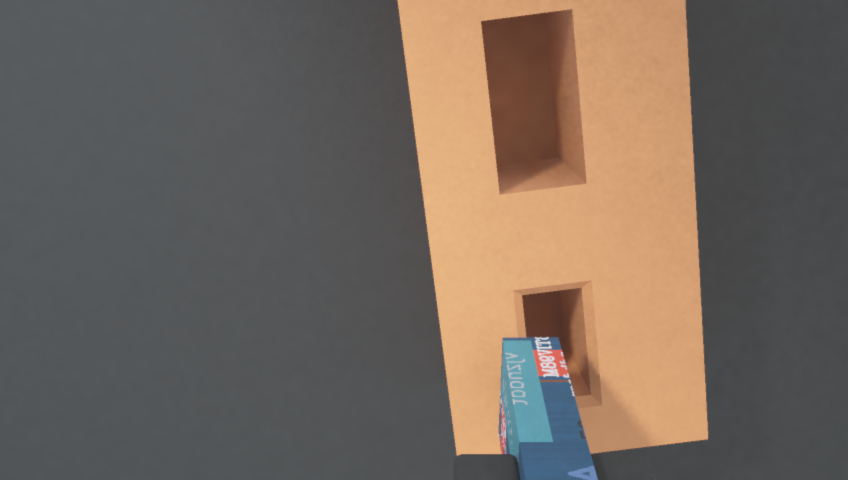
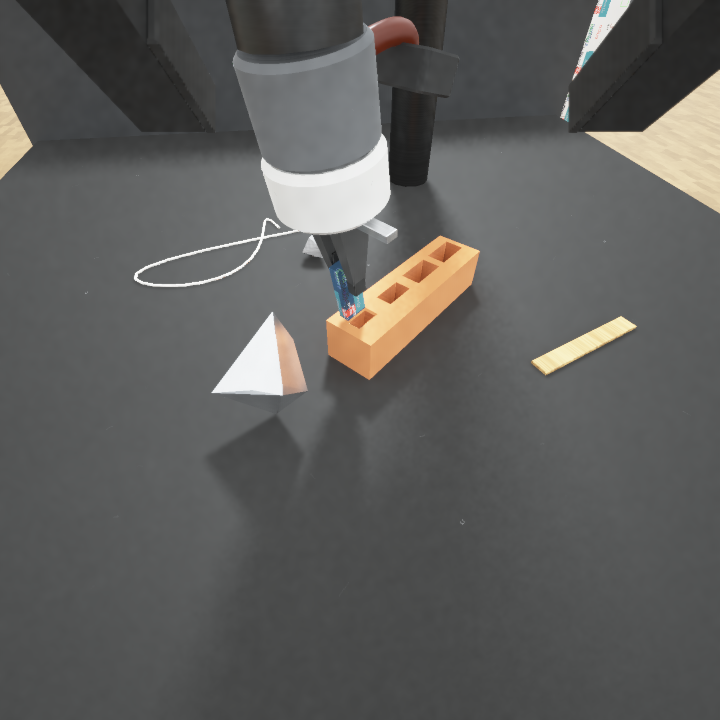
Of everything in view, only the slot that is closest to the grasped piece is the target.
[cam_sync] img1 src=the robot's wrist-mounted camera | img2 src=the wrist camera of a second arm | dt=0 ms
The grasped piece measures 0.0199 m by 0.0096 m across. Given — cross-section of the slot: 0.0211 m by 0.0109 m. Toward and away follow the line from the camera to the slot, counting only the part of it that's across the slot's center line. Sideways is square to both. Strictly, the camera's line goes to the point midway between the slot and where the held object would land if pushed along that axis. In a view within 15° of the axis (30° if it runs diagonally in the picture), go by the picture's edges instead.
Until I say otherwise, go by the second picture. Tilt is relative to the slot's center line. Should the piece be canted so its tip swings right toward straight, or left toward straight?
Left
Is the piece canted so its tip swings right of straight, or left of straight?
Right
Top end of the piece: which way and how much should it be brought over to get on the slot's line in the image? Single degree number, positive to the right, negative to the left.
8°
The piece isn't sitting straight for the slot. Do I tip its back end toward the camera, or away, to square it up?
Away
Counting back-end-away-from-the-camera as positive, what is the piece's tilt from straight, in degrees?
-6 degrees
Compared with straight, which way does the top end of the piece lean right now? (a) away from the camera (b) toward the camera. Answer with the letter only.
b
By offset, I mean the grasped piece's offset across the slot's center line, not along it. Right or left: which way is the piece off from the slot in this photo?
It's off to the left.
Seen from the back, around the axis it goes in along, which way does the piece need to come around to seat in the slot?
Counterclockwise
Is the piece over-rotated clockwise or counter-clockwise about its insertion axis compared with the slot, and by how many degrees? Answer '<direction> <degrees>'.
clockwise 7
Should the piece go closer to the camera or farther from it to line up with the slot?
Closer
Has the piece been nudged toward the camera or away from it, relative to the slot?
Away from it
